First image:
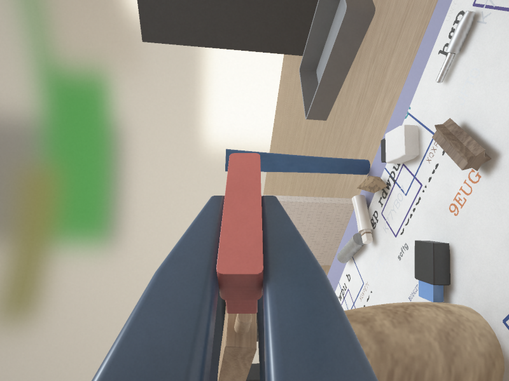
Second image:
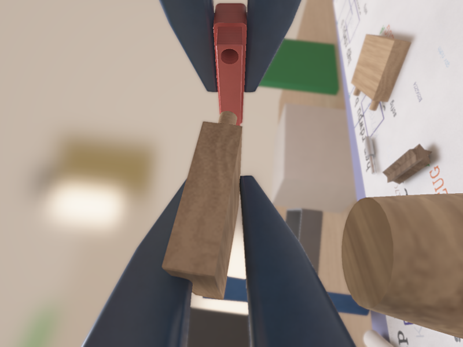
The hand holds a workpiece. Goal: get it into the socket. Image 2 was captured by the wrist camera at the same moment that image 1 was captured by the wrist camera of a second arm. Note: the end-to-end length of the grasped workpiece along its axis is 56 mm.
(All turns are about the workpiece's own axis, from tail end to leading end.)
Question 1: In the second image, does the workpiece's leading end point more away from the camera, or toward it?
Away

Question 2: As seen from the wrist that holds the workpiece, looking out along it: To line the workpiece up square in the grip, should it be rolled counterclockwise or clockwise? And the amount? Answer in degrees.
0°

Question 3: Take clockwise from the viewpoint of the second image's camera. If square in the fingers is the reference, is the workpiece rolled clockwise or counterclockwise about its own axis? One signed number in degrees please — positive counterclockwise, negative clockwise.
0
